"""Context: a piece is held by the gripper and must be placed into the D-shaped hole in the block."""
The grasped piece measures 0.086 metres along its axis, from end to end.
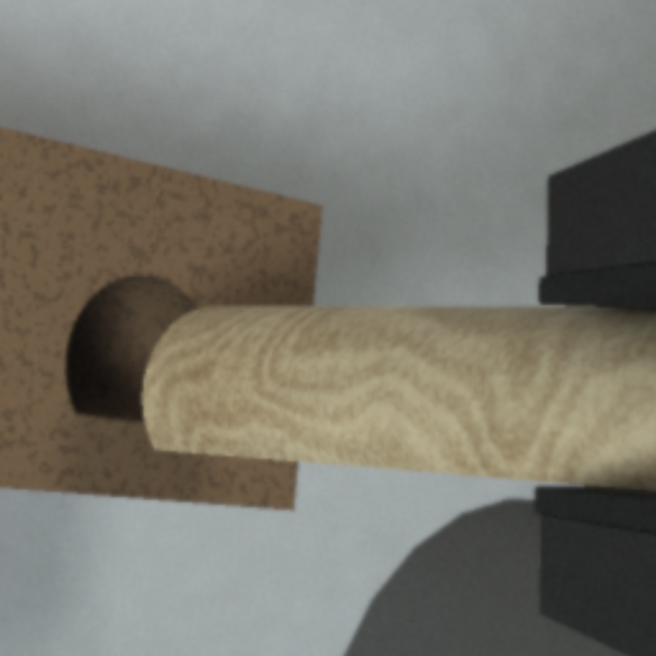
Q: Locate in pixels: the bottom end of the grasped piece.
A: (214, 397)
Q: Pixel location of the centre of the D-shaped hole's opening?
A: (145, 367)
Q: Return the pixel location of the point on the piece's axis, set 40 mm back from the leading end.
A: (588, 416)
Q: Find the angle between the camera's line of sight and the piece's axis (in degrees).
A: 39.0 degrees
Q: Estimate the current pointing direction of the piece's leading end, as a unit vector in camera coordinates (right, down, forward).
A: [-0.76, -0.04, 0.65]
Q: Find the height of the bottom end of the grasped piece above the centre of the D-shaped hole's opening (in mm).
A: 10.7 mm
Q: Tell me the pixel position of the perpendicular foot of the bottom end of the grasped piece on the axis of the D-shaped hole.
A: (223, 368)
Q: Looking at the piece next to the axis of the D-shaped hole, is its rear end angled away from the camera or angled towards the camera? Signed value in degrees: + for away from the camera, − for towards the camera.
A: 0.9
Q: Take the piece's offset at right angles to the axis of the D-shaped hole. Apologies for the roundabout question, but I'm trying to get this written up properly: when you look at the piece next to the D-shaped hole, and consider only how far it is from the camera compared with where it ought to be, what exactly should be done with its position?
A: Move it farther from the camera
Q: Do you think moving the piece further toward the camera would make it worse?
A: Yes
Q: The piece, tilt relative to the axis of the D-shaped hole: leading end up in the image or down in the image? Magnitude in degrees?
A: up, 0.5 degrees
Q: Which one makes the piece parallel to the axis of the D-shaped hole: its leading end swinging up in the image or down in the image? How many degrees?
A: down, 0.5 degrees
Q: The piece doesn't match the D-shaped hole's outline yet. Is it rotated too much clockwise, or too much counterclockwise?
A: It's rotated too much counterclockwise.
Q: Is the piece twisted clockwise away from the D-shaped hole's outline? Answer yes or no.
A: No
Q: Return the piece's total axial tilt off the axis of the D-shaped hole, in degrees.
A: 1.0 degrees
